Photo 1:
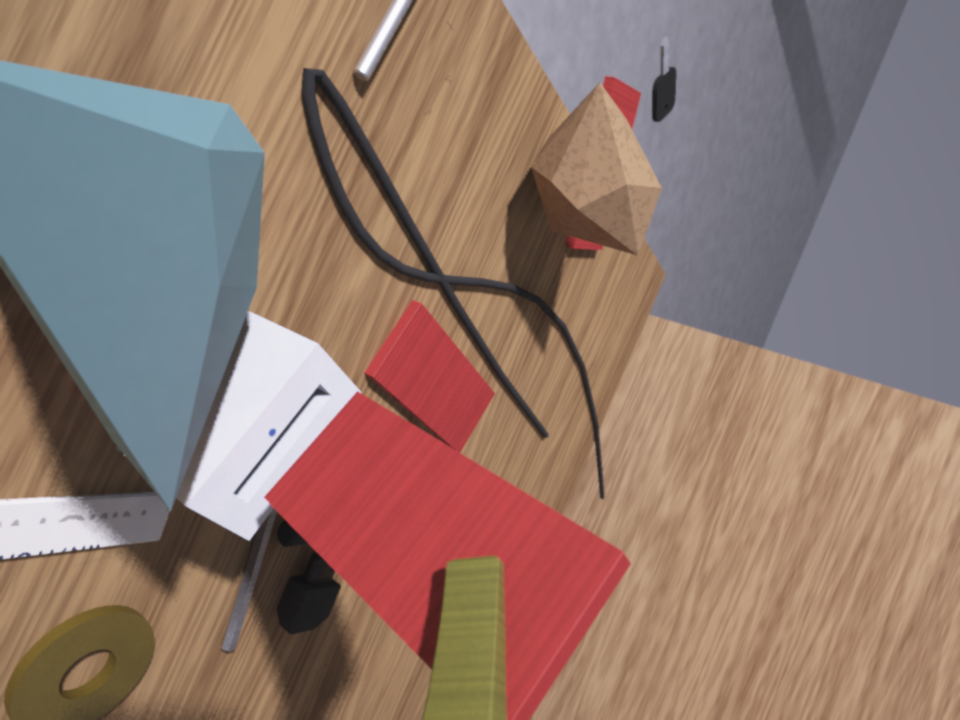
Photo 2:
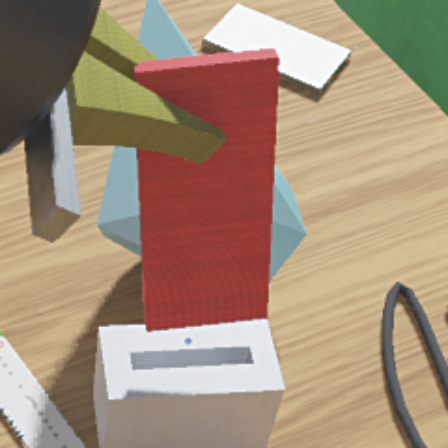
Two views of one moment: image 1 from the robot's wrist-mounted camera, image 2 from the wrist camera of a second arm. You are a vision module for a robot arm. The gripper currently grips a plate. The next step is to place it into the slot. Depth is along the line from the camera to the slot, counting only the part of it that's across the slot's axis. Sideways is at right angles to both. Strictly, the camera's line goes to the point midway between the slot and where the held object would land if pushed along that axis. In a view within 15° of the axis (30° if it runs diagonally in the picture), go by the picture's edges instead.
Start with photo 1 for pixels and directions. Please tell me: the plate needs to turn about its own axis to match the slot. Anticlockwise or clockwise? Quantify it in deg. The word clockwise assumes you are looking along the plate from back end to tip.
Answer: 0.4° anticlockwise
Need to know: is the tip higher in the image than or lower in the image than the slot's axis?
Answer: higher
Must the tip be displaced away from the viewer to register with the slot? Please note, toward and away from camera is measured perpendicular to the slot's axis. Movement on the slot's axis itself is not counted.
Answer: yes
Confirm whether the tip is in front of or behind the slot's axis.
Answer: in front
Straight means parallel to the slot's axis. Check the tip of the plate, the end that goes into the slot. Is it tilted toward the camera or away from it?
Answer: Away from it
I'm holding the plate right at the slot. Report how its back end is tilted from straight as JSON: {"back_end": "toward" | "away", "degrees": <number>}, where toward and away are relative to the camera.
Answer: {"back_end": "toward", "degrees": 10.8}
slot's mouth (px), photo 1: (284, 442)
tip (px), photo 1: (317, 447)
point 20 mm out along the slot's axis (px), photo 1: (334, 473)
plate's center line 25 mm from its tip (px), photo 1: (371, 489)
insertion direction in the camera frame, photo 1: [-0.79, -0.32, 0.53]
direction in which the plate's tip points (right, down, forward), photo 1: [-0.67, -0.29, 0.69]
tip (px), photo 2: (205, 320)
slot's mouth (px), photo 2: (191, 357)
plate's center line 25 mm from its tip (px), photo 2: (205, 251)
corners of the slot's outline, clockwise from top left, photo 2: (129, 352), (249, 345), (254, 363), (132, 370)
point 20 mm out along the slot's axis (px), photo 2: (200, 315)
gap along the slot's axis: 13.4 mm
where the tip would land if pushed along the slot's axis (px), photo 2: (199, 348)
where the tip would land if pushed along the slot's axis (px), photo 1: (284, 427)
